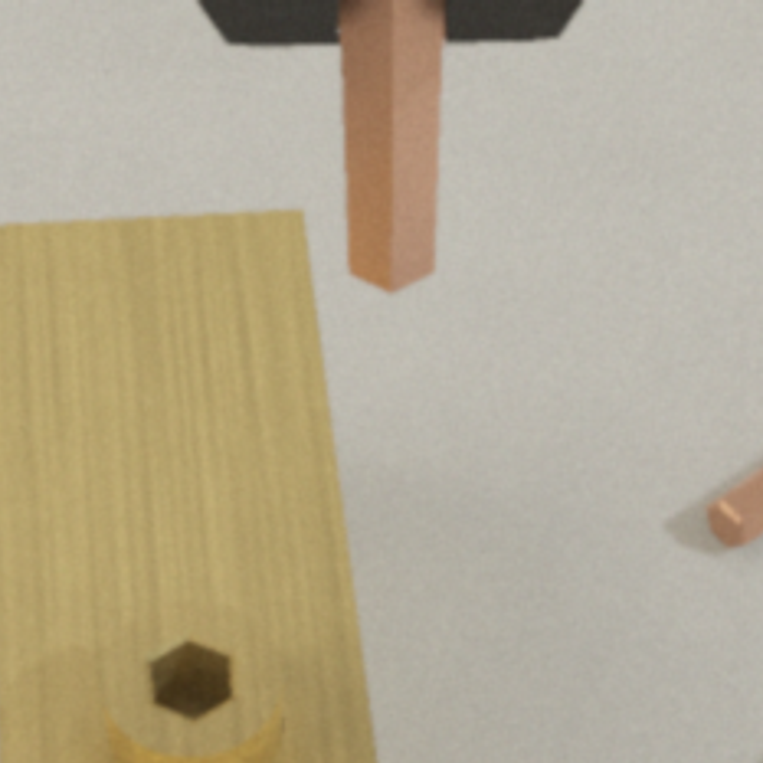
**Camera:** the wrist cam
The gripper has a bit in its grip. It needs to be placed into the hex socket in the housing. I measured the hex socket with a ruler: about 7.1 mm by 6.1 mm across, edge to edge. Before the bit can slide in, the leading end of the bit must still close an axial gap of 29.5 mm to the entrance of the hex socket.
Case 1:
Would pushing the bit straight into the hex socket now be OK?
No. Swing the bit's upper end 3° to the right and 6° away from the viewer, pivoting on its leading end. Roll it 5° anticlockwise, as seen from its upper end. Move the bit 14 mm to the left and 14 mm toward the viewer. Then slide it straight in.
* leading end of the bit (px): [390, 256]
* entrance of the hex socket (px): [191, 676]
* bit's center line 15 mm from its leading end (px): [390, 91]
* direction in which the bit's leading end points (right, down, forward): [0.00, 0.35, 0.93]
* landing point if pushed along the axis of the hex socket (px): [369, 521]
